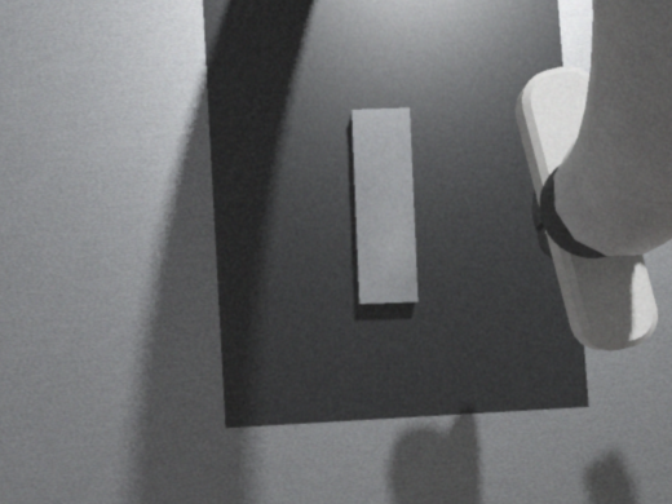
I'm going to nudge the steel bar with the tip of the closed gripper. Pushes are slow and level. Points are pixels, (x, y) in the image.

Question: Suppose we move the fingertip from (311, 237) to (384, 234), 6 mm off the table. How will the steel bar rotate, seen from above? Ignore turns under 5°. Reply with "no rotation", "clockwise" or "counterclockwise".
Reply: counterclockwise
